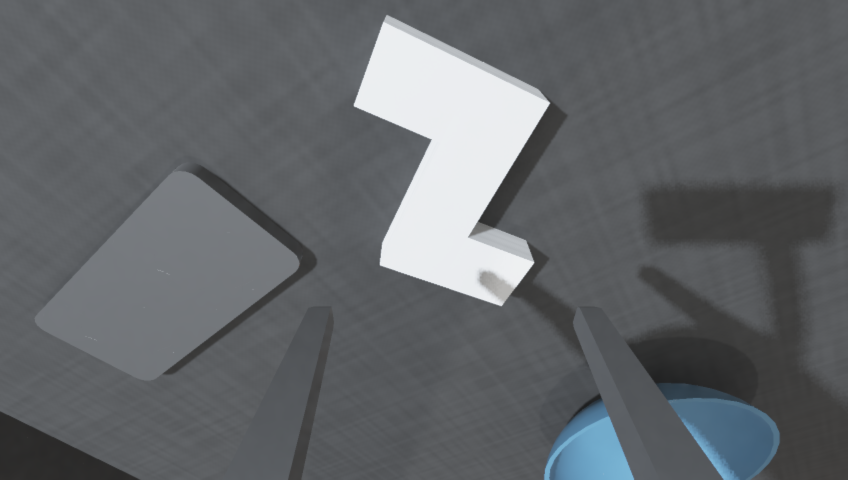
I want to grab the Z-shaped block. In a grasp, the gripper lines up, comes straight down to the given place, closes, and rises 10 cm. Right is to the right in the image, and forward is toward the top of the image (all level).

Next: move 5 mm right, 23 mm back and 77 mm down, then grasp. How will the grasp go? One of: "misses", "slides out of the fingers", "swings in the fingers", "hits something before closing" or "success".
success
